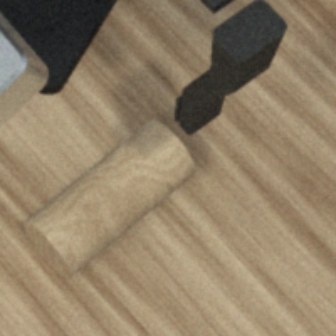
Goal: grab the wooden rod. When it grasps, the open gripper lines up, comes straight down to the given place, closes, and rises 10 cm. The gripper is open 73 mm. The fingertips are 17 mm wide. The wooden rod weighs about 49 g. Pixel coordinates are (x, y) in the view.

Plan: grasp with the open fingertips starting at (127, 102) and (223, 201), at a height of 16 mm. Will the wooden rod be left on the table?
No.
